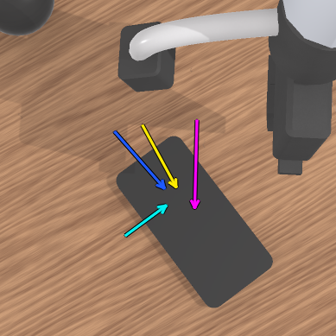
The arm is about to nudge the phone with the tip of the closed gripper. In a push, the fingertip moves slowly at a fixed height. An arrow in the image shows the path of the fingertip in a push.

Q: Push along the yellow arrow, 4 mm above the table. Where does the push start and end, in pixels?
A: From [142, 125] to [176, 186]

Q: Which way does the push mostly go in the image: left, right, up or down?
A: down

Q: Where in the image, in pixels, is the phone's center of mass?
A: [193, 221]

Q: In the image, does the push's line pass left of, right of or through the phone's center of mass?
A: Through it

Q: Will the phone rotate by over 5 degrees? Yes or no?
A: No
